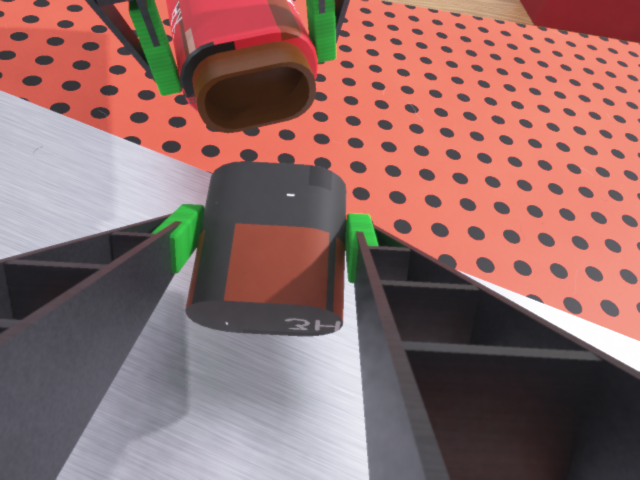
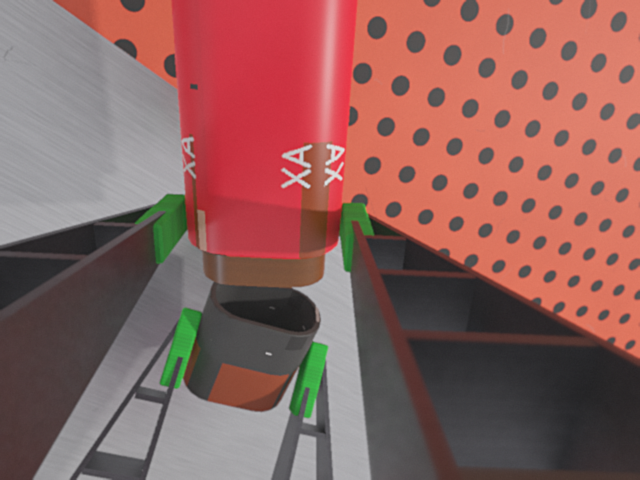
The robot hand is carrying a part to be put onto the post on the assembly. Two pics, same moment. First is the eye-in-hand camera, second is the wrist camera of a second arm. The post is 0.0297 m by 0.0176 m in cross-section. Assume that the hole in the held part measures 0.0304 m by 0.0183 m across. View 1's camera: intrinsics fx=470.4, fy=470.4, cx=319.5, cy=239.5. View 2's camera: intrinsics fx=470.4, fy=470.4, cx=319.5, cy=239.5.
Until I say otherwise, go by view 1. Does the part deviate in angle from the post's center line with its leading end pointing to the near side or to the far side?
Near side

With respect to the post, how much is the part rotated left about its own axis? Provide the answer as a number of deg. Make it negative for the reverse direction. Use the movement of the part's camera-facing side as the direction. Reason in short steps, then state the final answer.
Across its leading end, its midline runs from [211, 184] to [346, 192]
Matched to the post, that would run from [212, 186] to [346, 189]
So it's rolled about 4° right
Answer: -4

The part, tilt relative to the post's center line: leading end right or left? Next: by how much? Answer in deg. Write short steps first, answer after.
Leading end at [279, 188]
30 mm back along its center line: [267, 302]
If it were straight, that would be at [310, 291]
The difference has a component of 45.7 px left
At about 4.65 px/mm, that's 45.7 / 4.65 = 9.8 mm
Its tail end leans asin(9.8 / 30) = 19° that way, so its leading end points right
Answer: Right, 19°

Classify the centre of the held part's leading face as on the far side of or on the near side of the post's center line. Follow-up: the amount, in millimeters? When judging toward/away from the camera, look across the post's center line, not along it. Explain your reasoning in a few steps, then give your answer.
View 1: leading end at [279, 188], post at [258, 99]
View 2: leading end at [267, 303], post at [264, 268]
Let g be the gap along the axis, d the offset away from view 1's camera, and s the offset to the right in view 1
s ≈ -1.6 mm
In view 1 it looks 21.5 mm out along the axis: 0.62 g + 0.78 d + 0.01 s = 21.5
In view 2 it looks 10.1 mm out along the axis: 0.88 g - 0.47 d + 0.09 s = 10.1
Solving: g = 18.5 mm, d = 12.9 mm
Answer: Far side, 12.9 mm
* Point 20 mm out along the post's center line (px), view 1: [275, 155]
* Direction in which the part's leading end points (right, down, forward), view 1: [0.05, -0.88, 0.47]
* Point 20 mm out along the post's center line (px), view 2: [264, 334]
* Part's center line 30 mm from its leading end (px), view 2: [238, 371]
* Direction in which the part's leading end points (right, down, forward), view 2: [0.37, -0.79, -0.48]
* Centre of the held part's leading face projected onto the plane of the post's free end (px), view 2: [268, 245]
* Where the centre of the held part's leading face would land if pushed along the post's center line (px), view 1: [264, 138]
